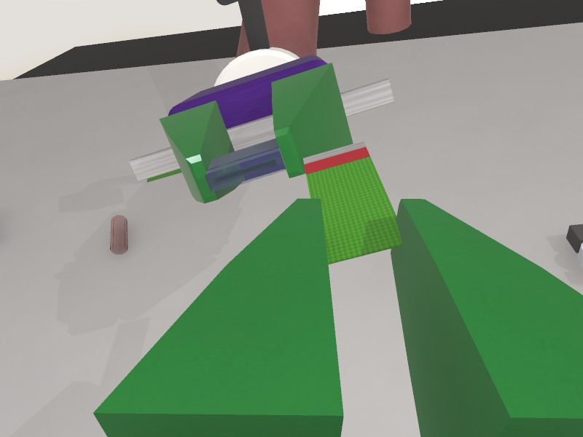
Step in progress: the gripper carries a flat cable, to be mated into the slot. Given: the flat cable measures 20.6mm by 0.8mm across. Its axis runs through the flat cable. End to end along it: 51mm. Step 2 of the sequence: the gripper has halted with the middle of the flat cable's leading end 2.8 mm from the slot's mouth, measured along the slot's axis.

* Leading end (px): [333, 150]
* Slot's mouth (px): [245, 172]
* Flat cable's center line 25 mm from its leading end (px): [346, 192]
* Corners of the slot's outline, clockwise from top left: [213, 179], [274, 160], [276, 165], [216, 185]
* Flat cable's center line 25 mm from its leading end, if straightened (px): [345, 171]

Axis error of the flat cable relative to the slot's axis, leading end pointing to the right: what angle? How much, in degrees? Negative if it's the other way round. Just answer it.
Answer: -1
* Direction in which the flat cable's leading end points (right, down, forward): [-0.07, -0.60, 0.79]

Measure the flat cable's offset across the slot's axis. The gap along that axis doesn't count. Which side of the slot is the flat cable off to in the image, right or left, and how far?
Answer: Right, 29.4 mm

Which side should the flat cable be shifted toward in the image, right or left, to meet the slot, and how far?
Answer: Left, 29.4 mm

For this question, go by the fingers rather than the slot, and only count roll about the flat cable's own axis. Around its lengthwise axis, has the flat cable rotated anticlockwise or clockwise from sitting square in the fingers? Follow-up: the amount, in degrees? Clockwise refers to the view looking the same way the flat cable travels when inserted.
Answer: 16 degrees anticlockwise

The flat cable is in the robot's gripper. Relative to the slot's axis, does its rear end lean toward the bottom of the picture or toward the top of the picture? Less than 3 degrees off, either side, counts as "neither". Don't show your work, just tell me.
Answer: Down

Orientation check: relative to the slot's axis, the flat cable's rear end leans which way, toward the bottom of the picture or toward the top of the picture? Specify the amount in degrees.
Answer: 15 degrees down
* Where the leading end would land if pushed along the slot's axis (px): [332, 148]

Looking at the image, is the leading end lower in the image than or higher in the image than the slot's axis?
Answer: Higher

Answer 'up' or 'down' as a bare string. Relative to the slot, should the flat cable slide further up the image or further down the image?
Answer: down
